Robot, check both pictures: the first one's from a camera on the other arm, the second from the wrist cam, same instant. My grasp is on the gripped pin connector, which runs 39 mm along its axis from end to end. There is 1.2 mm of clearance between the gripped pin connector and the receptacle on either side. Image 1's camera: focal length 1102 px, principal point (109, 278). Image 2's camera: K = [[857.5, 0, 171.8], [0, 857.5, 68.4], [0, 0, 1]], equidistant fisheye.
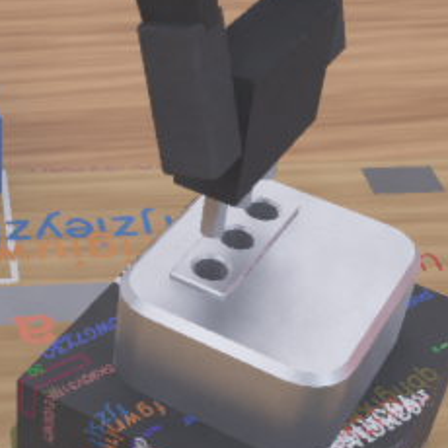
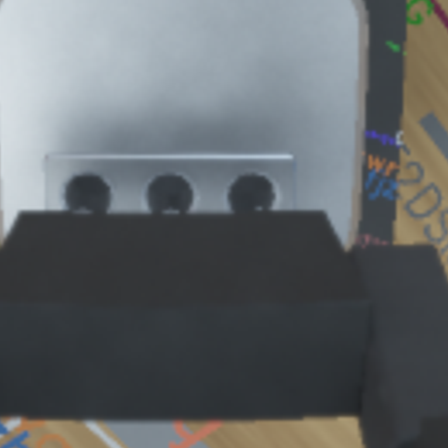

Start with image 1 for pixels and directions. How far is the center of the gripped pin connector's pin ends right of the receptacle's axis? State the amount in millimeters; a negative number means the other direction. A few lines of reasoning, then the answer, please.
Leading end at (239, 201), receptacle at (237, 236)
Gap along the axis ≈ 8.9 mm
Pushed straight in, it lands at (233, 235)
Its miss has a component of 4.9 px left
Scale that way ≈ 4.83 px/mm
Offset = 4.9 / 4.83 = 1.0 mm
Final answer: -1.0

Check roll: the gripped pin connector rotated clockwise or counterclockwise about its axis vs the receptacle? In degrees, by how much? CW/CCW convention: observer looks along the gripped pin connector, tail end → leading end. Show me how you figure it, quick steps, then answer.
Across its leading end, its midline runs from (229, 197) to (248, 205)
Matched to the receptacle, that would run from (229, 197) to (248, 205)
So it's rolled about 0°
Final answer: 0°

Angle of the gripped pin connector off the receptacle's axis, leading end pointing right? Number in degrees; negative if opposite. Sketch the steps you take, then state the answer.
Leading end at (239, 201)
30 mm back along its center line: (260, 71)
If it were straight, that would be at (261, 71)
The difference has a component of 0.7 px left
At about 5.43 px/mm, that's 0.7 / 5.43 = 0.1 mm
Its tail end leans asin(0.1 / 30) = 0° that way
Final answer: 0

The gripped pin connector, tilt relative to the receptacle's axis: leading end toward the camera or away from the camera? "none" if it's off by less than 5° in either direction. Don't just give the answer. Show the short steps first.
Leading end at (239, 201)
30 mm back along its center line: (260, 71)
If it were straight, that would be at (261, 71)
The difference has a component of 0.1 px toward the camera
At about 2.67 px/mm, that's 0.1 / 2.67 = 0.0 mm
Its tail end leans asin(0.0 / 30) = 0° that way
Final answer: none
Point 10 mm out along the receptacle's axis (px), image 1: (244, 198)
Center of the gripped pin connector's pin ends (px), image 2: (171, 225)
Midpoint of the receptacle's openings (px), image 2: (169, 198)
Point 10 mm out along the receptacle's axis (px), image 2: (169, 221)
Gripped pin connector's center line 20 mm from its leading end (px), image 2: (171, 286)
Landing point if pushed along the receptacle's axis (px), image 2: (171, 205)
